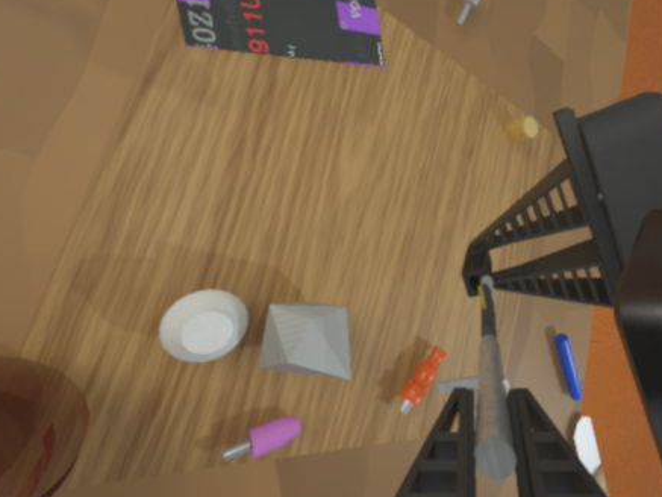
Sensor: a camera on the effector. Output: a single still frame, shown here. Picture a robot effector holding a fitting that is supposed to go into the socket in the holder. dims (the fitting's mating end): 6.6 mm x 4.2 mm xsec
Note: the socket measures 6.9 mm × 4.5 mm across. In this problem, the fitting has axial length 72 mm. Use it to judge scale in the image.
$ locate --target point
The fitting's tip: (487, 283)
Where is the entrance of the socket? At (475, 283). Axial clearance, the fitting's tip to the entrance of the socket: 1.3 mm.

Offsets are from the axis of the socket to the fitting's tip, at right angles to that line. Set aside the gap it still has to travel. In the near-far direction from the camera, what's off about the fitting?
It's too near the camera.

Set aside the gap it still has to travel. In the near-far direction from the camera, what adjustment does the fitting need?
Move it farther from the camera.

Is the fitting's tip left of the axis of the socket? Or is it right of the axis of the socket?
Right

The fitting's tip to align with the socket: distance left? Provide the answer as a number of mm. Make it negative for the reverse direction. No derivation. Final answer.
4.3

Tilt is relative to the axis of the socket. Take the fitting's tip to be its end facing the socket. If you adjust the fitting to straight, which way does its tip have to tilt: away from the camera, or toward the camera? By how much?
Toward the camera, 7 degrees

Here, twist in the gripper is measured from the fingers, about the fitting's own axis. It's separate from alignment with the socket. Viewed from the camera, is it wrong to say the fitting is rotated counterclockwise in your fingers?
No

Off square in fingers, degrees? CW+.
-13°

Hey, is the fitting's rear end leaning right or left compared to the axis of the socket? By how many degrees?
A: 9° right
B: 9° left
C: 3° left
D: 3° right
D

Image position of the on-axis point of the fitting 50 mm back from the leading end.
(491, 372)

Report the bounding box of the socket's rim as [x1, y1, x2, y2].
[469, 275, 482, 291]

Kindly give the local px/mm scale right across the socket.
2.6

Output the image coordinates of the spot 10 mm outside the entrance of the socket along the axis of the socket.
(473, 298)

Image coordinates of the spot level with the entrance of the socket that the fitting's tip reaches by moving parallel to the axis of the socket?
(487, 281)

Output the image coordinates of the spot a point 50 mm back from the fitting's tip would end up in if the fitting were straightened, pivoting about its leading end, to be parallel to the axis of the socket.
(476, 392)
